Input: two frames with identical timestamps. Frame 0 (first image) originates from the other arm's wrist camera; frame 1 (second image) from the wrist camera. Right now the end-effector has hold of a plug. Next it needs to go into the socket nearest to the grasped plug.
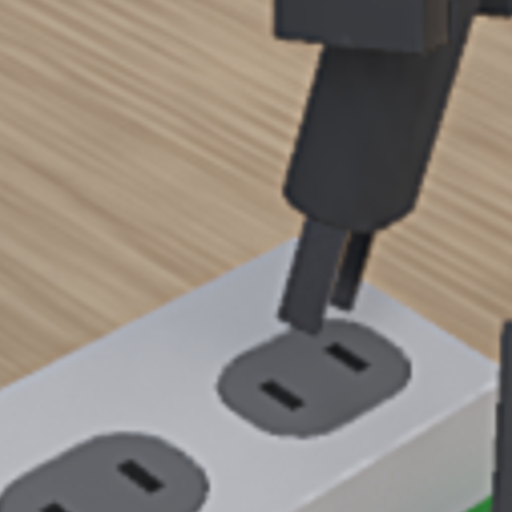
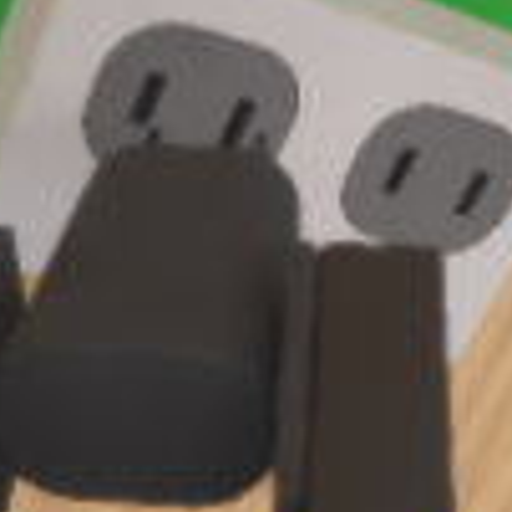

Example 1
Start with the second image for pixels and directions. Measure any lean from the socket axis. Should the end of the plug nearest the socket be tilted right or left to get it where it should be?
left

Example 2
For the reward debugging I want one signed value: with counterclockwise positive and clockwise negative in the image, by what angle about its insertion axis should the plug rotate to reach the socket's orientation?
-23°

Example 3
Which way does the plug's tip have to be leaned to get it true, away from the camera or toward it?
Toward

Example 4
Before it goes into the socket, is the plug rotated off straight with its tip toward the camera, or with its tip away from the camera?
It's rotated with its tip away from the camera.
